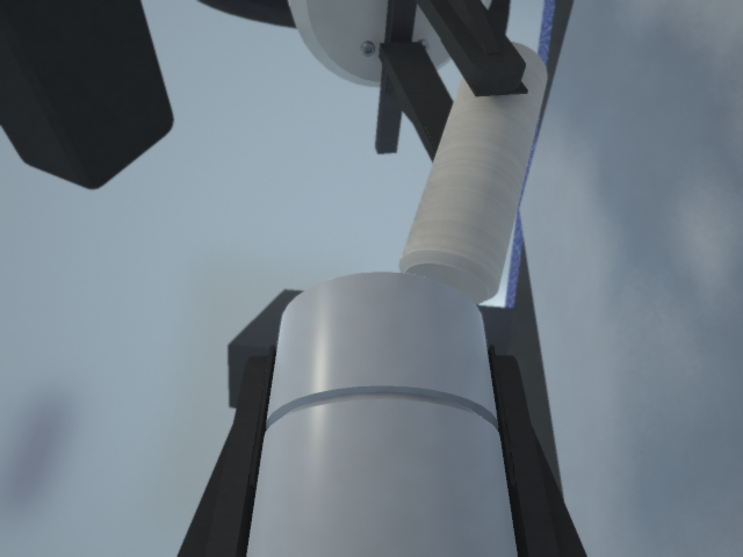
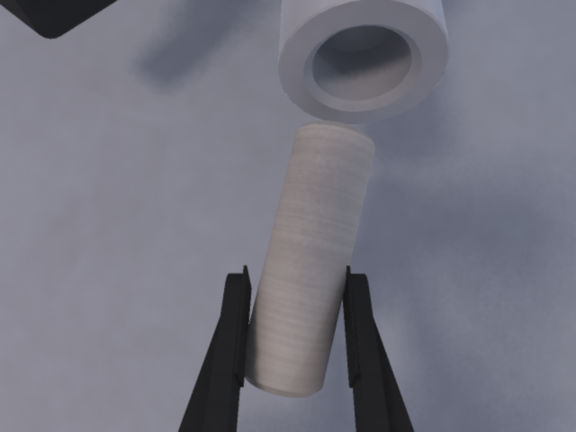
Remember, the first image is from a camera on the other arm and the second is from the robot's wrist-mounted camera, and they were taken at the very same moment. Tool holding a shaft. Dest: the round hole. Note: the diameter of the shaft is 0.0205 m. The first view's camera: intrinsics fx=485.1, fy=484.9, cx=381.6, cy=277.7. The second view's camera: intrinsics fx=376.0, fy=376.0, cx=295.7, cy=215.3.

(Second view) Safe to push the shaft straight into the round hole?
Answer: Not yet. Tilt the shaft's rear end 15° right and 15° towards the camera, pivoting on its tip. Shift the shaft 6.5 mm right and 11.4 mm towards the camera. Then slide it straight in.
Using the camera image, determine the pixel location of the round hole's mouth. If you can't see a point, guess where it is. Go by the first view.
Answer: x=382, y=331
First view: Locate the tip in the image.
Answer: x=445, y=286
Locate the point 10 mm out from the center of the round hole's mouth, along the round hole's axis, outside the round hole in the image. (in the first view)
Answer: x=382, y=289
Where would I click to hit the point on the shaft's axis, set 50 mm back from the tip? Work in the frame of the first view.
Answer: x=496, y=107
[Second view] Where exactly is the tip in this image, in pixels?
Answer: x=336, y=134
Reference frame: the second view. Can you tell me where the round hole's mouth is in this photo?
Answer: x=361, y=74
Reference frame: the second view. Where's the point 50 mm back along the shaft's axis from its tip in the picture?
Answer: x=291, y=330
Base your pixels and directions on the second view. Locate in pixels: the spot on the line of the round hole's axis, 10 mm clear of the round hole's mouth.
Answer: x=363, y=108
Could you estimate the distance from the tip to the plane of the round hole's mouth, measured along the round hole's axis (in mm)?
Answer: 8.3 mm
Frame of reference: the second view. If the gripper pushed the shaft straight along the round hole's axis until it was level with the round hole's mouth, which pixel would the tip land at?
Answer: x=336, y=108
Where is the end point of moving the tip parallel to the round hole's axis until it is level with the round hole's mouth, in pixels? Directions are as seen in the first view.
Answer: x=448, y=321
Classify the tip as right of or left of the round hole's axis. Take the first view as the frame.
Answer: Right
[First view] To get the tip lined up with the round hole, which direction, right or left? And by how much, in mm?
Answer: Left, 12.9 mm
